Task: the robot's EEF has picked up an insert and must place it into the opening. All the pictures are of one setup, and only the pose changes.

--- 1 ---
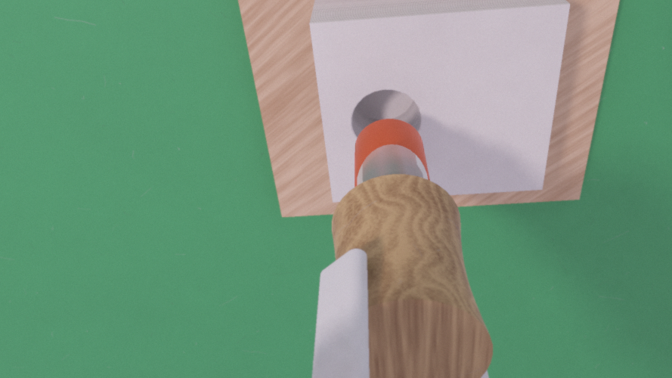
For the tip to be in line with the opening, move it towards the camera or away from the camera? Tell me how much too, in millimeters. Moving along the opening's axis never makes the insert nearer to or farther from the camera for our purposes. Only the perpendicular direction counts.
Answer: 0.0 mm
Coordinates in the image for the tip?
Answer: (388, 147)

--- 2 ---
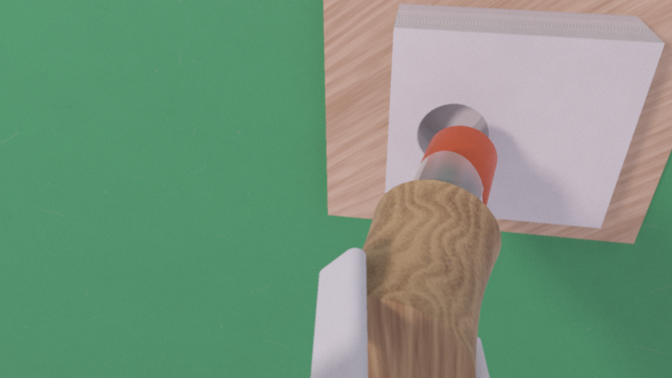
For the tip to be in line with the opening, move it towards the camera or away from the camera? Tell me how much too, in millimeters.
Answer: Away, 1.9 mm
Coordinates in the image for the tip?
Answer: (462, 154)

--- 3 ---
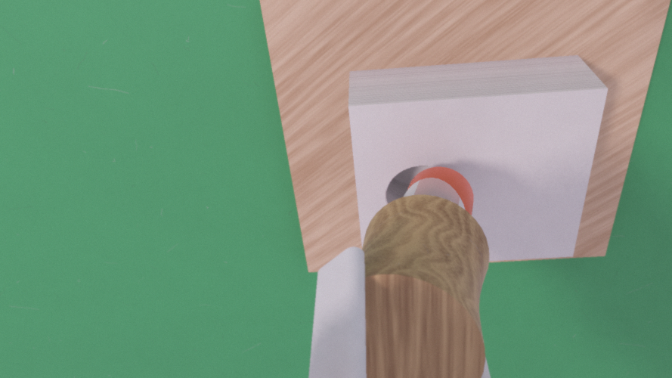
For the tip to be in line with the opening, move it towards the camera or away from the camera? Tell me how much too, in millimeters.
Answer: Away, 3.7 mm
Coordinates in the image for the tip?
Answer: (440, 196)
